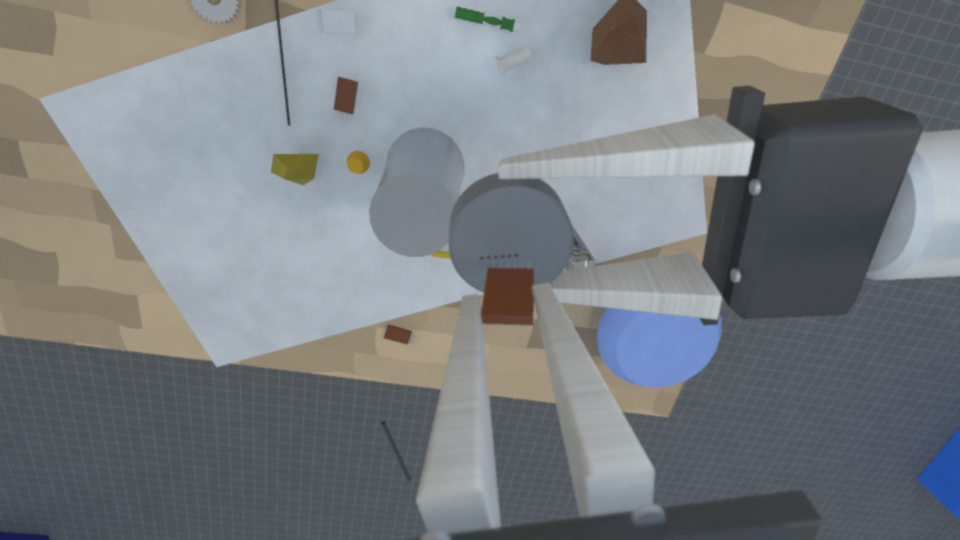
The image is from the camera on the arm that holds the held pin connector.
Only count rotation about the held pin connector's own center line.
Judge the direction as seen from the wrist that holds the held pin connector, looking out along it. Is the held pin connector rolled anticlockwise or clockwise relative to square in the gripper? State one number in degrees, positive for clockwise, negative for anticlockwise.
6
